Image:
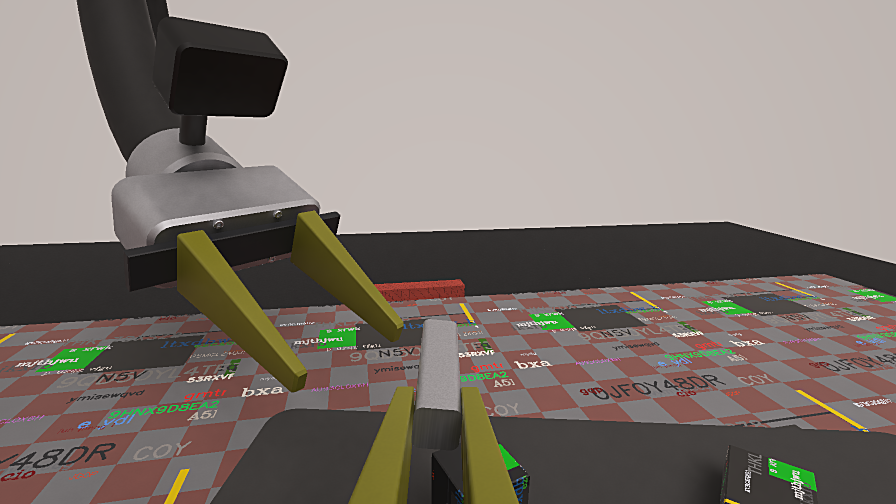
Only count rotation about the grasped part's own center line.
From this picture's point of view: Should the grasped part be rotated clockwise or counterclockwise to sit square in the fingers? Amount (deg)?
5° counterclockwise
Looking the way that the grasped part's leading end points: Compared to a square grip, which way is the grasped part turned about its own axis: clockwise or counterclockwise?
clockwise
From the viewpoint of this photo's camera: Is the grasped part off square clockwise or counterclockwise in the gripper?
clockwise
